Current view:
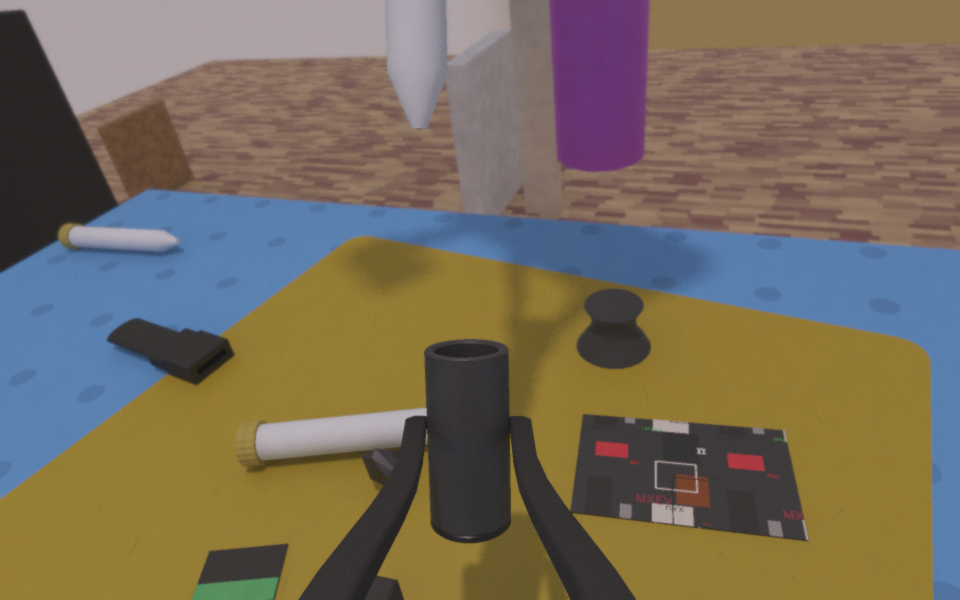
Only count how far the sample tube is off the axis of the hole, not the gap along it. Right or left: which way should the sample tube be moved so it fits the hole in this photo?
right

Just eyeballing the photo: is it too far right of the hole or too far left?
It's too far left.

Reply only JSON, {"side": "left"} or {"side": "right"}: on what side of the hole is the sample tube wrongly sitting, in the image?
{"side": "left"}

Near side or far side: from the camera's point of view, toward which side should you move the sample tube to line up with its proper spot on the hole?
Near side
